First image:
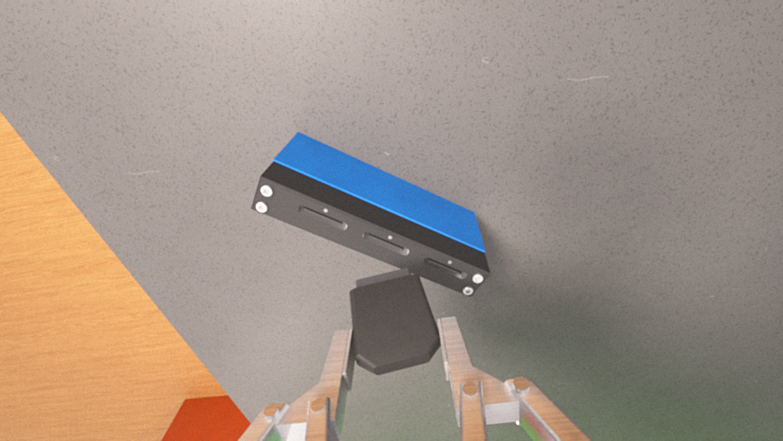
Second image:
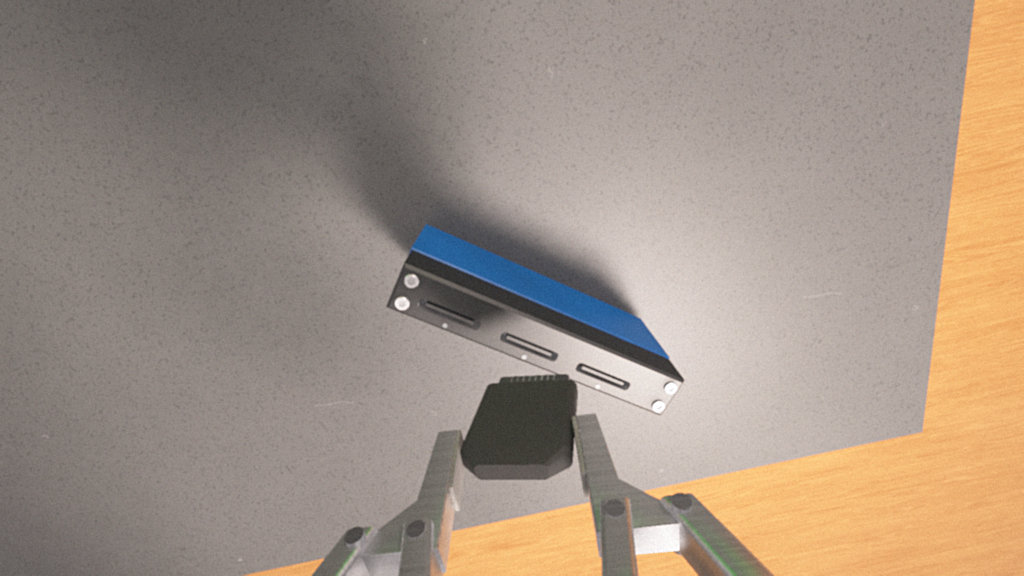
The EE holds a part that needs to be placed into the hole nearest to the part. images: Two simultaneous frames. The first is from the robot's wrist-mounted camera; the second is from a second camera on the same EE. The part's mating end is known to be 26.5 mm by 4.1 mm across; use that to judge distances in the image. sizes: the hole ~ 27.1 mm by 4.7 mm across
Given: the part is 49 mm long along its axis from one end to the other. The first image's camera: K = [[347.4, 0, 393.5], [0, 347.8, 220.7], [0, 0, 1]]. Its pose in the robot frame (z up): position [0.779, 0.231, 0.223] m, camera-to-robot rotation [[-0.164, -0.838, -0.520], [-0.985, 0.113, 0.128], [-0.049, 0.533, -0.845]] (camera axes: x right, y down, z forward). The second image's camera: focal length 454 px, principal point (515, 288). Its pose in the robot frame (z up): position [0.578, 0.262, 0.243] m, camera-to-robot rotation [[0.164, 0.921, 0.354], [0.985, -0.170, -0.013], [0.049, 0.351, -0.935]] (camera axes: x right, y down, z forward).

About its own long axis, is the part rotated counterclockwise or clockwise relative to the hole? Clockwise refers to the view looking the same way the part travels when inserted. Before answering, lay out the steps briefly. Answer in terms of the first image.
Across its tip, its midline runs from (355, 282) to (409, 270)
Matched to the hole, that would run from (357, 270) to (407, 282)
So it's rolled about 34° counterclockwise
Answer: counterclockwise
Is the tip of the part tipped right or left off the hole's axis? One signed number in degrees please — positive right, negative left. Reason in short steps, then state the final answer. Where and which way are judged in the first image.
Tip at (382, 276)
30 mm back along its center line: (393, 325)
If it were straight, that would be at (377, 325)
The difference has a component of 16.0 px right
At about 2.45 px/mm, that's 16.0 / 2.45 = 6.5 mm
Its back end leans asin(6.5 / 30) = 13° that way, so its tip points left
Answer: -13
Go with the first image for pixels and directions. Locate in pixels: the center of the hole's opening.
(386, 244)
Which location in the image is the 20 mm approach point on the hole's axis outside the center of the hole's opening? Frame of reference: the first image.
(383, 267)
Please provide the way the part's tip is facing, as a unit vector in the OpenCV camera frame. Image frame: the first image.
[-0.17, -0.53, 0.83]
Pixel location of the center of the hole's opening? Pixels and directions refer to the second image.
(529, 347)
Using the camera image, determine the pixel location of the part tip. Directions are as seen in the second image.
(534, 379)
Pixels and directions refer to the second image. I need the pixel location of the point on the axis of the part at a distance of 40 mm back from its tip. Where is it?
(516, 451)
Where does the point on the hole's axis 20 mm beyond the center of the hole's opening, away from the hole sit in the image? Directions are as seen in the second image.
(533, 371)
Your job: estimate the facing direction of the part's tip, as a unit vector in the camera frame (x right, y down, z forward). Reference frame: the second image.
[0.17, -0.34, 0.92]
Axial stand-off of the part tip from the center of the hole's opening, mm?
26.3 mm
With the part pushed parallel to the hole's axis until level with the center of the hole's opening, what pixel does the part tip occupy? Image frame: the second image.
(528, 346)
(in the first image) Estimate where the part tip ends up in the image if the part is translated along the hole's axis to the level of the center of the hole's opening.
(386, 244)
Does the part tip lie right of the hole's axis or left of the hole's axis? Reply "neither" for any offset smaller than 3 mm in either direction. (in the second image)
neither
